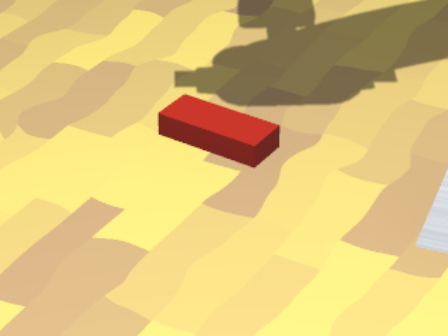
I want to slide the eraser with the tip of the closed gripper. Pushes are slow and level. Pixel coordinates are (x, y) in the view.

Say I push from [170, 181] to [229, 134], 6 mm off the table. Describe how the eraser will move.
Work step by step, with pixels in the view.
In the view, it goes mostly right.
The center of mass is at [218, 129].
The push's line passes below the center of mass.
Pushing right, below the center of mass, turns it counterclockwise.
Answer: It slides, and turns counterclockwise by about 35° (seen from above).
